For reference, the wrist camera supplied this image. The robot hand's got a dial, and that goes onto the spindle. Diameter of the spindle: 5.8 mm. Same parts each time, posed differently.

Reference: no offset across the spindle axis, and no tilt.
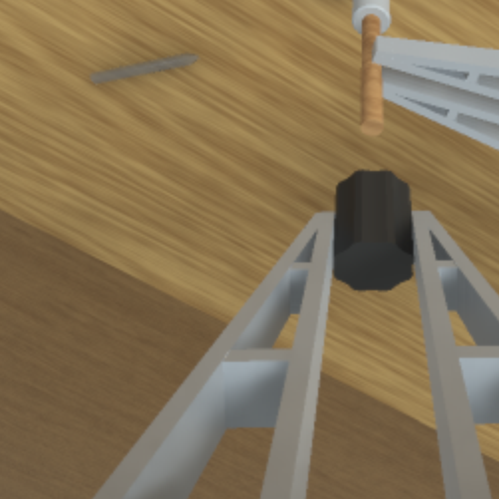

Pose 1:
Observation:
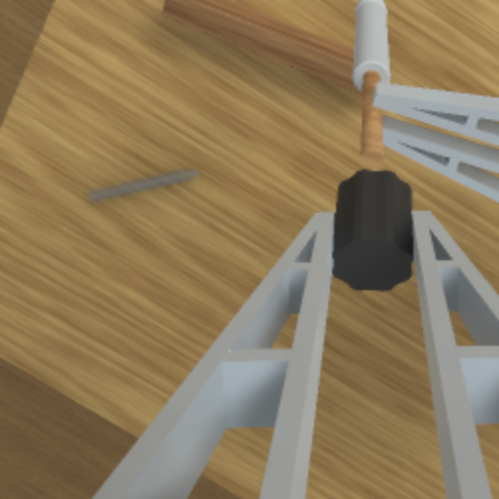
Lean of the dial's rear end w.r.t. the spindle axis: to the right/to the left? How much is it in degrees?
2 degrees left
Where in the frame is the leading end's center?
[374, 195]
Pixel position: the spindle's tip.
[372, 159]

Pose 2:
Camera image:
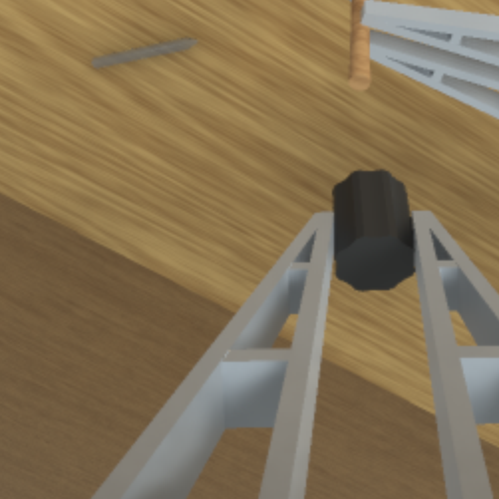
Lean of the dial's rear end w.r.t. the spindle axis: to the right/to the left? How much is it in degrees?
4 degrees right
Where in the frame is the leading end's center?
[369, 196]
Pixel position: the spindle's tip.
[359, 82]

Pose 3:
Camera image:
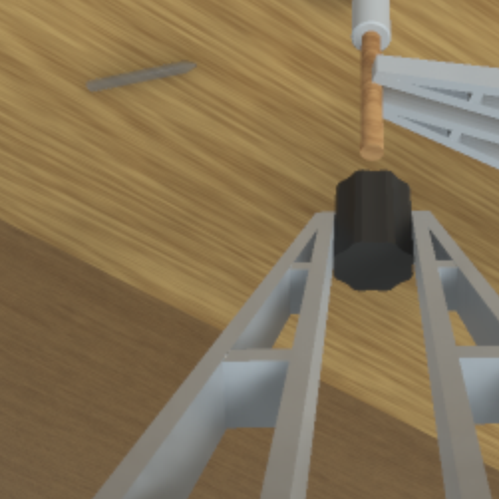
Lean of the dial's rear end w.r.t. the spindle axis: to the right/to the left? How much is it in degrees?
0 degrees
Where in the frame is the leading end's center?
[372, 194]
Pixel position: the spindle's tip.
[372, 152]

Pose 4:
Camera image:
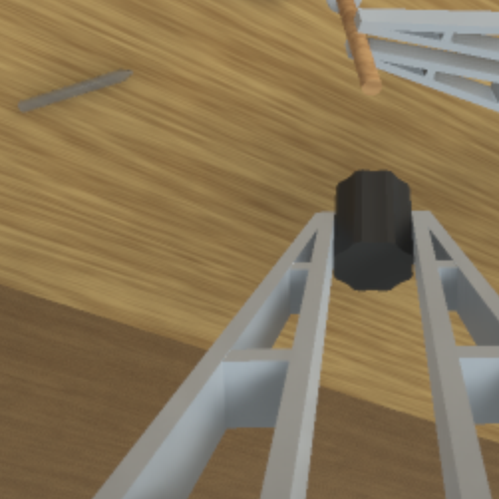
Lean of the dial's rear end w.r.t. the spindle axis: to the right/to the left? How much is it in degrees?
11 degrees left
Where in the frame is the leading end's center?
[372, 194]
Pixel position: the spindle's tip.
[372, 87]

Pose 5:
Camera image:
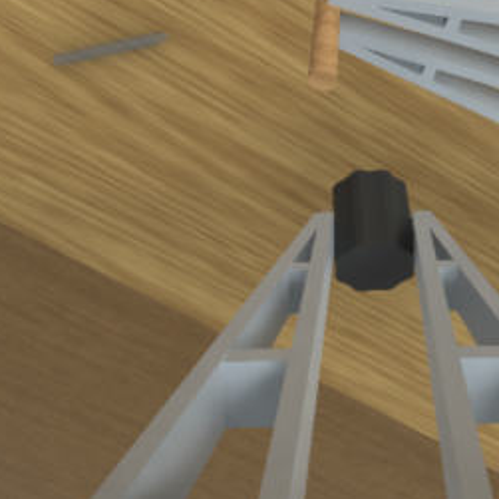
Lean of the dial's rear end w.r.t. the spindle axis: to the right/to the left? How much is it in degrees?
4 degrees right
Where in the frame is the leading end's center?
[369, 193]
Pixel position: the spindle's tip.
[322, 80]

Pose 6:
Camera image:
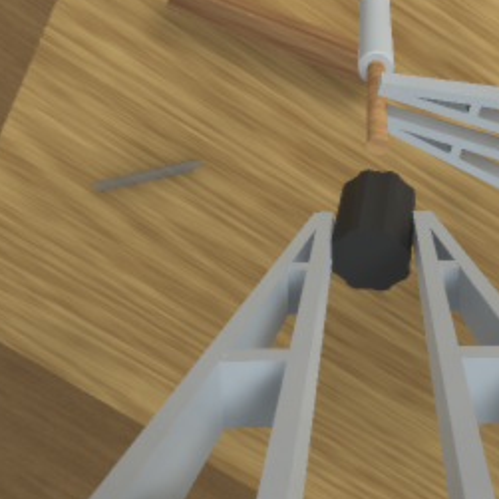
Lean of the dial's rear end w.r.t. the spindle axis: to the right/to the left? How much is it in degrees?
6 degrees left
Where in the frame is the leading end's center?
[378, 198]
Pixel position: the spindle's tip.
[377, 145]

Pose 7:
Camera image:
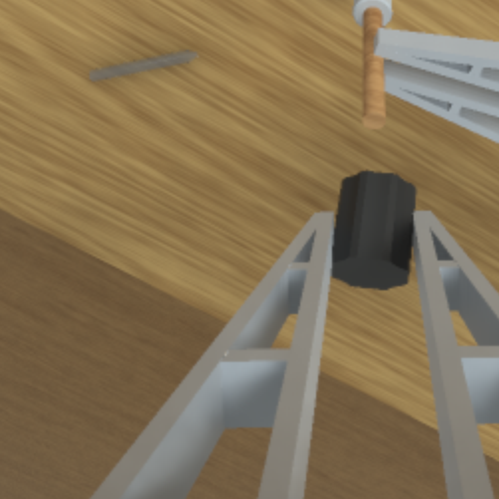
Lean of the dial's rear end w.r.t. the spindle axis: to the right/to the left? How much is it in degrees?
7 degrees left
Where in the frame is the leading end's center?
[378, 189]
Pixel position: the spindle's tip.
[374, 121]
